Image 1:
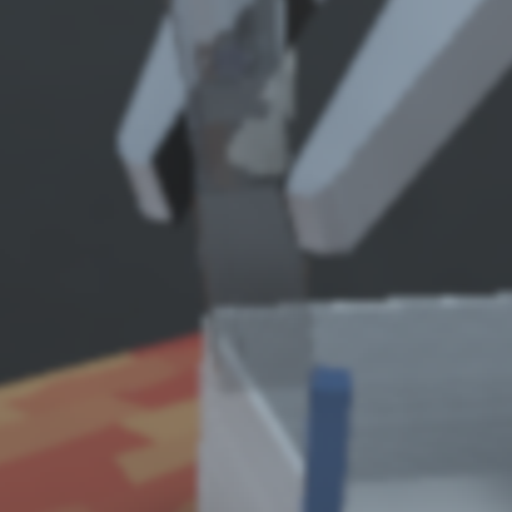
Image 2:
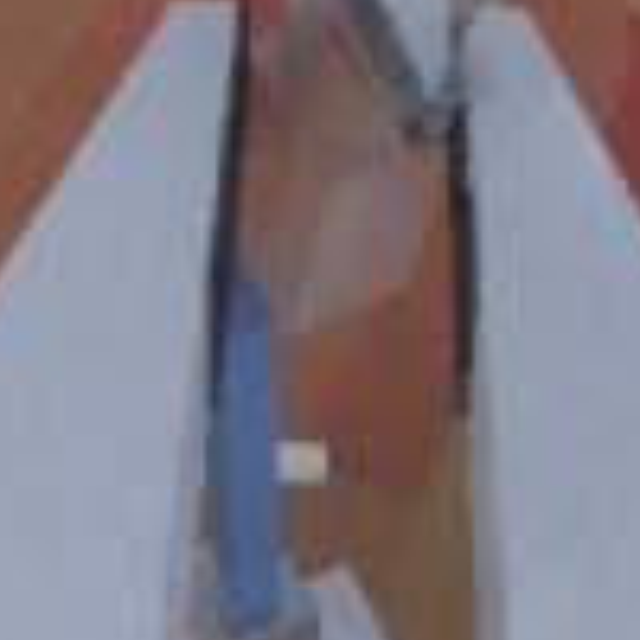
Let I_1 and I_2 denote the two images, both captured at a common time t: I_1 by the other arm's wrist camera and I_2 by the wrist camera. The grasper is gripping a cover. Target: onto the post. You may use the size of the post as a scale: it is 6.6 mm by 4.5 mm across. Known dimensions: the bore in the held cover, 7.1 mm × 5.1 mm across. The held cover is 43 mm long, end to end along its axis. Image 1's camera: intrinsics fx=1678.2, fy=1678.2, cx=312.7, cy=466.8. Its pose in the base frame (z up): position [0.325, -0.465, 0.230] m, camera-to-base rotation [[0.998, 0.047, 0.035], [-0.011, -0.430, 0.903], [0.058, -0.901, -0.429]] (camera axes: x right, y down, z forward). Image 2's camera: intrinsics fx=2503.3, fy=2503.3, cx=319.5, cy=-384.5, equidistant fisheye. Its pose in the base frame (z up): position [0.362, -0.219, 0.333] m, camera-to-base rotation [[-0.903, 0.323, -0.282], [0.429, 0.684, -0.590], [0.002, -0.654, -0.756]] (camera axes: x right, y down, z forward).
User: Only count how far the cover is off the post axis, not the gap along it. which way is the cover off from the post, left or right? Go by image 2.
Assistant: right
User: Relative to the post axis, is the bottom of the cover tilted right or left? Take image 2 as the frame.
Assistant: Left
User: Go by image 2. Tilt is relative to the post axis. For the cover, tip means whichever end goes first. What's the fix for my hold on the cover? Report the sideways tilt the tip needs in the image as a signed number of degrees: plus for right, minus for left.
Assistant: 8°
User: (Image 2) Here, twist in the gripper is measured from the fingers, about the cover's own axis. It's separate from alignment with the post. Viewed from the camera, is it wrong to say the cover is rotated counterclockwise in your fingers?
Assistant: No
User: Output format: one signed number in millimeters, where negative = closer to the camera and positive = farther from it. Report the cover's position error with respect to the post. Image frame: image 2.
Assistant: 3.5
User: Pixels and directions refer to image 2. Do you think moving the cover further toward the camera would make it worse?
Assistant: No
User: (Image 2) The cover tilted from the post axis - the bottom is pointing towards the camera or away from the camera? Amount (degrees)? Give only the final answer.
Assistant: 3° towards
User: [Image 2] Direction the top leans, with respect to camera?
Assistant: Away from the camera.
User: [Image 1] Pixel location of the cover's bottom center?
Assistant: (265, 369)
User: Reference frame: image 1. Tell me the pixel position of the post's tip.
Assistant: (331, 378)
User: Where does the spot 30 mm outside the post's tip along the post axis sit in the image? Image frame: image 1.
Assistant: (349, 104)
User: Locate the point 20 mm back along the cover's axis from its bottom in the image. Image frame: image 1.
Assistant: (246, 190)
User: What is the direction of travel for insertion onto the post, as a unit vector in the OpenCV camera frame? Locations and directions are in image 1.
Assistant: [-0.06, 0.90, 0.43]
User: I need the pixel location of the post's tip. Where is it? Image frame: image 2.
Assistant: (227, 296)
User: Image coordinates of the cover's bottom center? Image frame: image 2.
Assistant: (309, 247)
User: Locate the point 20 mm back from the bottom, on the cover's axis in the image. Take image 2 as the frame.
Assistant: (348, 106)
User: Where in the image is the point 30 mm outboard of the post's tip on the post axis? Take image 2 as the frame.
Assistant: (214, 100)
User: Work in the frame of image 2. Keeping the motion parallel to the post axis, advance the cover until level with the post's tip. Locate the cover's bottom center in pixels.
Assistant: (309, 252)
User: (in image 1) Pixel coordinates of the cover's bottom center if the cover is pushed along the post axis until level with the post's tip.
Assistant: (265, 377)
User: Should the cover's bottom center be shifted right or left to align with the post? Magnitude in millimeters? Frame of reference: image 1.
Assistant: 7.2 mm right
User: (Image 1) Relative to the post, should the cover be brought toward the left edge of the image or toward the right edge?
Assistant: It should be brought toward the right edge.
